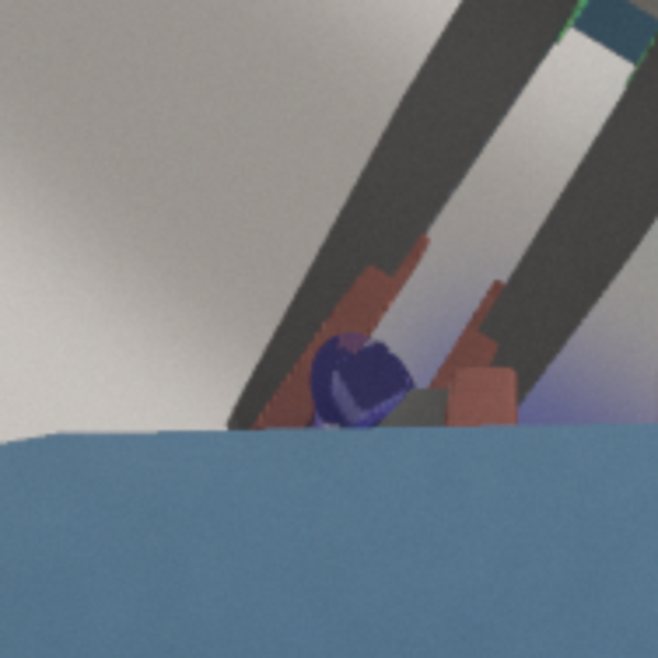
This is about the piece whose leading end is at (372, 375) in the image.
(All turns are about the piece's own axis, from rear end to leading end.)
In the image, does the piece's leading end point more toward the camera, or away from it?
toward

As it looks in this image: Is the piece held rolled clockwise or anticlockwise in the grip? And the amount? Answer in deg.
clockwise, 28 degrees
